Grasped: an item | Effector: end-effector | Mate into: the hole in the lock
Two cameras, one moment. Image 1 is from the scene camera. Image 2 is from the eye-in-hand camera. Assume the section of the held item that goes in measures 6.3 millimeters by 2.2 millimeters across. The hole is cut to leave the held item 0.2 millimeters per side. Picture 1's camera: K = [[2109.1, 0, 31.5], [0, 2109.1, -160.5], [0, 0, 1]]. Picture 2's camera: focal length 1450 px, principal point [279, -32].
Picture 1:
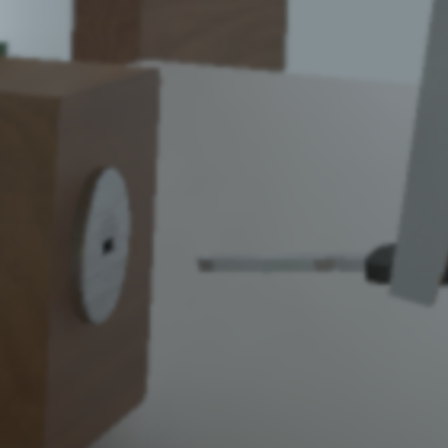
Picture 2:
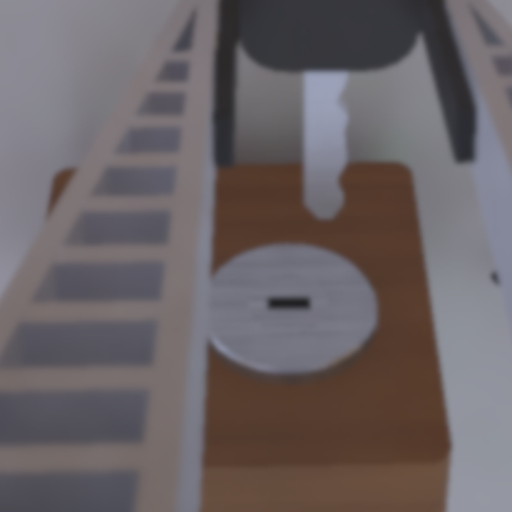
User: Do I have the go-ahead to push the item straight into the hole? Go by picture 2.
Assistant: No. Tilt the item's rear end 6.3° farther from the camera, pivoting on its tip. Move the item 5 mm left. Then guide it straight in.
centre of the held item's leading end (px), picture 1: [199, 263]
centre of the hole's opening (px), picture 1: [107, 246]
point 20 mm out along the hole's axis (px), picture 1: [218, 258]
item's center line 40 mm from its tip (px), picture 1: [435, 262]
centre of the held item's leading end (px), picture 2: [325, 212]
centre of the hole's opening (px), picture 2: [288, 303]
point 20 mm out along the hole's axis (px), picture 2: [287, 203]
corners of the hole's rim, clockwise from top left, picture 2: [266, 297], [309, 297], [310, 309], [267, 310]
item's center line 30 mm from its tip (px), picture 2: [328, 60]
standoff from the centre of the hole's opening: 18 mm
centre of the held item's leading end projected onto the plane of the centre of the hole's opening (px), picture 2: [324, 302]
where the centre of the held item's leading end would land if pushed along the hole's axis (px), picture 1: [98, 252]

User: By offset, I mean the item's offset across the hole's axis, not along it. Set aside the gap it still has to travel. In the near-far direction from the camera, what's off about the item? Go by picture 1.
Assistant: It's too near the camera.

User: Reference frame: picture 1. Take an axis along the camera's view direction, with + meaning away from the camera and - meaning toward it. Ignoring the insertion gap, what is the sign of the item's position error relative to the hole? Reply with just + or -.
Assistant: -
